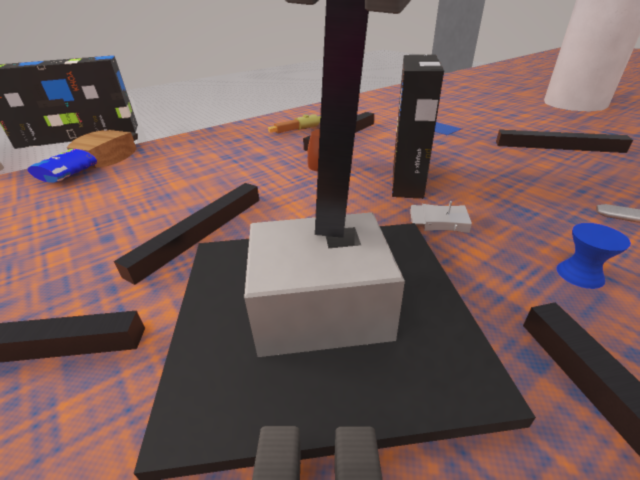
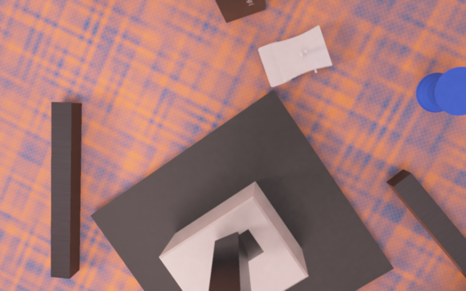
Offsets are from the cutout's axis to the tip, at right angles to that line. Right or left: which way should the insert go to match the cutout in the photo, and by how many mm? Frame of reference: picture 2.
Right, 5.3 mm

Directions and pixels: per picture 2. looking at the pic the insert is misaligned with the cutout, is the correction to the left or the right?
to the right

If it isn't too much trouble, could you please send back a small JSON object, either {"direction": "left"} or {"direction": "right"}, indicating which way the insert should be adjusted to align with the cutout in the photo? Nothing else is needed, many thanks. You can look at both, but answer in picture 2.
{"direction": "right"}

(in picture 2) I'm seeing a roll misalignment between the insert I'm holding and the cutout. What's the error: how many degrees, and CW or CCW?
12° CW

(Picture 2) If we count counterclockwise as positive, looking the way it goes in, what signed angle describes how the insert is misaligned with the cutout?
-12°

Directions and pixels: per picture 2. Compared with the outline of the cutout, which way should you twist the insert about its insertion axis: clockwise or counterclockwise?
Twist it counterclockwise.

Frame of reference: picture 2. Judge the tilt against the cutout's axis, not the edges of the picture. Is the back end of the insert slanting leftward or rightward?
It slants rightward.
